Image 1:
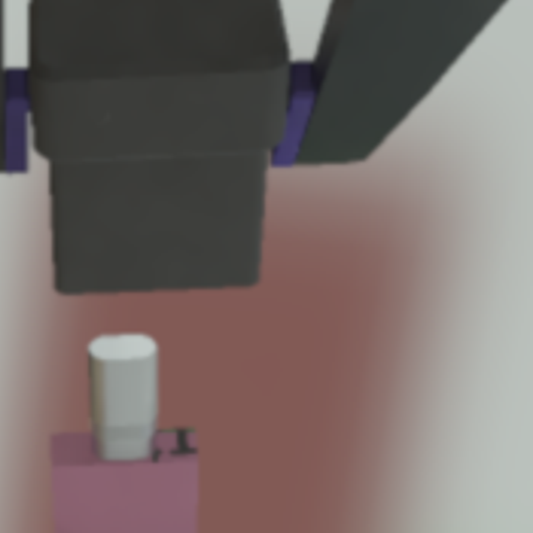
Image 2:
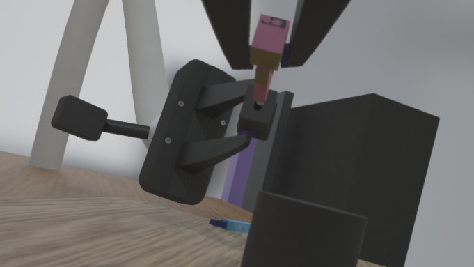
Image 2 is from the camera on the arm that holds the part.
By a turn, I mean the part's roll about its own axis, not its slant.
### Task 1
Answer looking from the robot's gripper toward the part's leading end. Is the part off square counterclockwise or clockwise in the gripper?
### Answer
Clockwise
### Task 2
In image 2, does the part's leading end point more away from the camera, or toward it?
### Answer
Away
